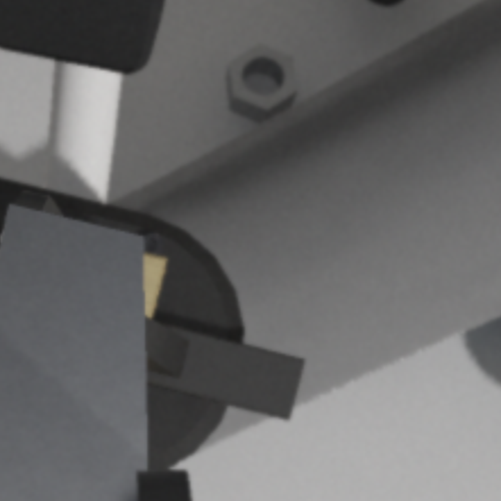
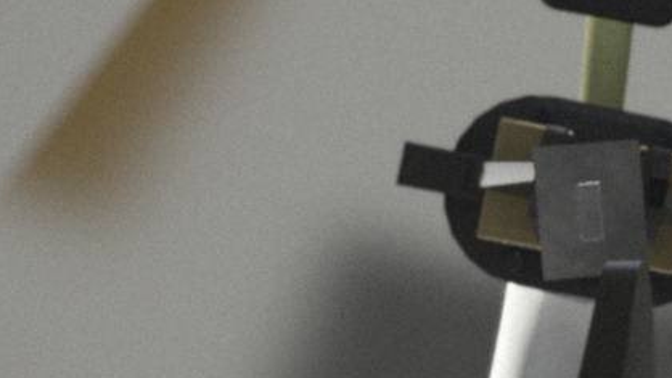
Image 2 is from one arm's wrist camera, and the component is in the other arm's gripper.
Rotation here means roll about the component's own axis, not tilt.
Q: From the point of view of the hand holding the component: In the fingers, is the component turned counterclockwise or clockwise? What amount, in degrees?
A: 16.0 degrees clockwise

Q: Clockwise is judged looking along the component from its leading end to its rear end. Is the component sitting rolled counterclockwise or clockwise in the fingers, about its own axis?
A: Counterclockwise

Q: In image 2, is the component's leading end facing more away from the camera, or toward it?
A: Toward

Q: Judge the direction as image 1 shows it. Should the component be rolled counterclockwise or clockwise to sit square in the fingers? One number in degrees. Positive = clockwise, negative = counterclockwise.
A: -16.0
